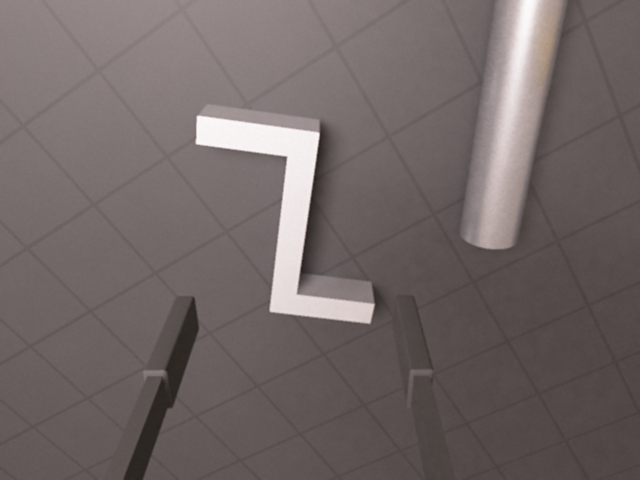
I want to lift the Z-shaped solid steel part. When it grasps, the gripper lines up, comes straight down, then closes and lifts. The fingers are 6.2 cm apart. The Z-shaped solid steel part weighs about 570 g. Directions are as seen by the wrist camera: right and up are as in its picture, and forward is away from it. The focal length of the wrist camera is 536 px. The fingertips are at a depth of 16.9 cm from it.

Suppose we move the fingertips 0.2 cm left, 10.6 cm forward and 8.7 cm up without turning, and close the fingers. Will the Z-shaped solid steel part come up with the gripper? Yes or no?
No

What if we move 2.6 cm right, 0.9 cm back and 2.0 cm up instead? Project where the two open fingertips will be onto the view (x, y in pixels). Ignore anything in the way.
(277, 248) and (484, 247)

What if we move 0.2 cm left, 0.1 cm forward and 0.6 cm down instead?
(193, 331) and (387, 330)

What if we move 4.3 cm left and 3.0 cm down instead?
(63, 408) and (258, 407)

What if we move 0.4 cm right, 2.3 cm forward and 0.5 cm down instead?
(223, 318) and (395, 318)

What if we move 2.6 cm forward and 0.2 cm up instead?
(213, 297) and (383, 296)

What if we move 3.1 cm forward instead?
(216, 301) and (381, 300)

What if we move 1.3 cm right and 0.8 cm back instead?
(234, 316) and (439, 315)
